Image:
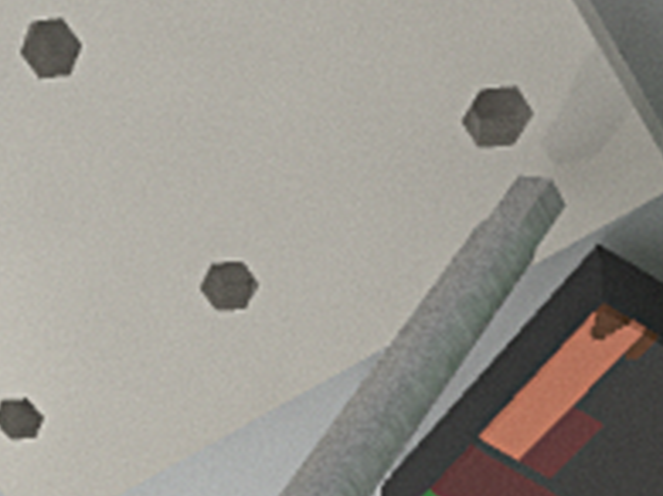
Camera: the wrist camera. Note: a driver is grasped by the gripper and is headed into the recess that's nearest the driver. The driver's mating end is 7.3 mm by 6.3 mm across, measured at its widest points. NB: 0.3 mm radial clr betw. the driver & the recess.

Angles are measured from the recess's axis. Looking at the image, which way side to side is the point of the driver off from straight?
Right
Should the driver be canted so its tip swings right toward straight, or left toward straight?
Left
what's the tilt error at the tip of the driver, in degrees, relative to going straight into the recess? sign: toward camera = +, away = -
+4°
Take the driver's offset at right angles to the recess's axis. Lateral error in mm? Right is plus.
4.0 mm
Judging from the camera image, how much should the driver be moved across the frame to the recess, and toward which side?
4.0 mm toward the left
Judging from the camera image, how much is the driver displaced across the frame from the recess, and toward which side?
4.0 mm toward the right
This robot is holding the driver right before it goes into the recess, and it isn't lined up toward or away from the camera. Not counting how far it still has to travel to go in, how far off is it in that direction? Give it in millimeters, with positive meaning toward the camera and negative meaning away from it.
-7.5 mm
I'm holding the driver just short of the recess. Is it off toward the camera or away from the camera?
It's off away from the camera.
